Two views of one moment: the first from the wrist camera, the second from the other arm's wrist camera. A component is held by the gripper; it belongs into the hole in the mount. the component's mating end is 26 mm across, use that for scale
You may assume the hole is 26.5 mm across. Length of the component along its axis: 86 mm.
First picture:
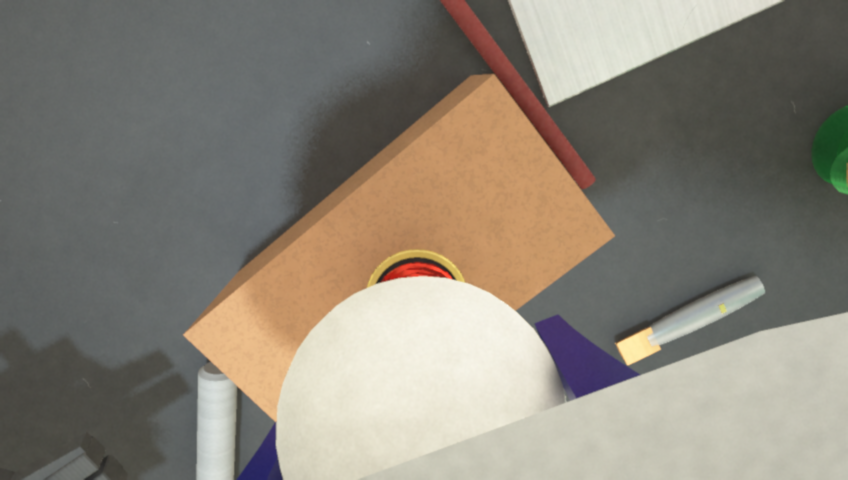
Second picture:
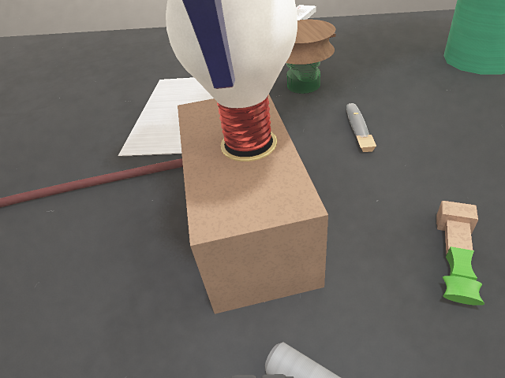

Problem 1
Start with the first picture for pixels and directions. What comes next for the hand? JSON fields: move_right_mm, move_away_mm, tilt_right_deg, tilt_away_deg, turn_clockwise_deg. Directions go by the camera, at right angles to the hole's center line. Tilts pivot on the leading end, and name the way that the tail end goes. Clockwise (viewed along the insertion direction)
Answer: {"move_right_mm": -0.1, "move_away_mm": 0.1, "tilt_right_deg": 0, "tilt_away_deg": 0, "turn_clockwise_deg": 0}
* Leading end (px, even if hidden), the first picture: (417, 302)
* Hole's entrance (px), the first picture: (416, 299)
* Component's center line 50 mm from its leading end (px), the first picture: (421, 394)
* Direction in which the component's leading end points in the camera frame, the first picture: [-0.03, -0.29, 0.96]
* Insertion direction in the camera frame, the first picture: [-0.03, -0.29, 0.96]
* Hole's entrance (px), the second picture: (248, 142)
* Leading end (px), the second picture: (248, 138)
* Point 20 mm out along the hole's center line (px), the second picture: (244, 109)
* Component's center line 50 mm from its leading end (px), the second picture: (235, 44)
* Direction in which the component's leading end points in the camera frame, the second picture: [0.09, 0.73, 0.68]
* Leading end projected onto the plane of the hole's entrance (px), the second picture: (248, 141)
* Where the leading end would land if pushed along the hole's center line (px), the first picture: (417, 298)
